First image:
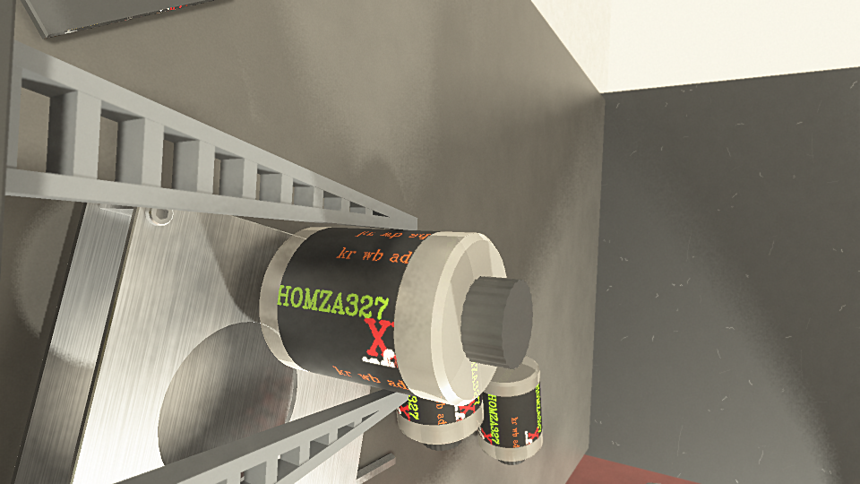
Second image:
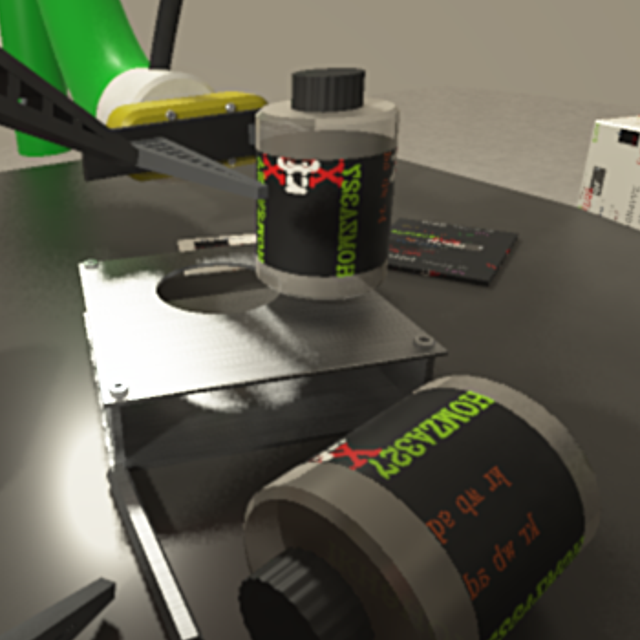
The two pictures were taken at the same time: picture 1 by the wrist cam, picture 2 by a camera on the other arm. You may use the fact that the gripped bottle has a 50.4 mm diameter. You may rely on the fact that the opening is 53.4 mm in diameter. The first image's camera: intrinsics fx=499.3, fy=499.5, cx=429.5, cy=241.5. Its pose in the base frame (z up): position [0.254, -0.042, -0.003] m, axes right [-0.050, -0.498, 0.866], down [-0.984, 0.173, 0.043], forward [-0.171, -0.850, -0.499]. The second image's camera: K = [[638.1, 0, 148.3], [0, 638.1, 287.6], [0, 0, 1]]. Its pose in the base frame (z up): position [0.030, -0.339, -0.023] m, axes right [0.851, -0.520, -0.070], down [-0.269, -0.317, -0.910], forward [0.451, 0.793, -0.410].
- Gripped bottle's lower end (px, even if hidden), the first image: [311, 296]
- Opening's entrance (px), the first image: [237, 404]
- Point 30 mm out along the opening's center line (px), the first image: [306, 425]
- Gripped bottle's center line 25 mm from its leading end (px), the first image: [366, 304]
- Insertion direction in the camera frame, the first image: [-0.87, -0.04, 0.50]
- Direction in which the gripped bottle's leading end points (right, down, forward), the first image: [-0.87, -0.04, 0.50]
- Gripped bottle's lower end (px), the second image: [319, 275]
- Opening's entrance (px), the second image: [217, 286]
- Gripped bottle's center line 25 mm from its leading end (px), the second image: [321, 215]
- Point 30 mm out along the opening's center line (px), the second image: [215, 218]
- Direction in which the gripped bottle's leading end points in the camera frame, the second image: [0.07, 0.91, 0.41]
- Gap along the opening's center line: 7.0 mm
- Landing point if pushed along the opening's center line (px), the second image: [318, 290]
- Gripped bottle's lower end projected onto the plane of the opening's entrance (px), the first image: [296, 295]

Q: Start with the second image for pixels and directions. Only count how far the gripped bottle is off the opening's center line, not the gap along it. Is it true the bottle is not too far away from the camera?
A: Yes

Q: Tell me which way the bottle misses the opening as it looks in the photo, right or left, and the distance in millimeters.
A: Right, 41.4 millimeters

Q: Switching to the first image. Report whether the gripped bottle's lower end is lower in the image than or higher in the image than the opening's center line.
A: Higher

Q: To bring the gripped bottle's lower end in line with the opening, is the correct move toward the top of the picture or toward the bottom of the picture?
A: Down

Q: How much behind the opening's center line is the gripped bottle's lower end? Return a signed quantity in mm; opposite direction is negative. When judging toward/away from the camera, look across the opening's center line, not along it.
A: 12.7

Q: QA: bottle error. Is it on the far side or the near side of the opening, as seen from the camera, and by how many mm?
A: Far side, 12.7 mm
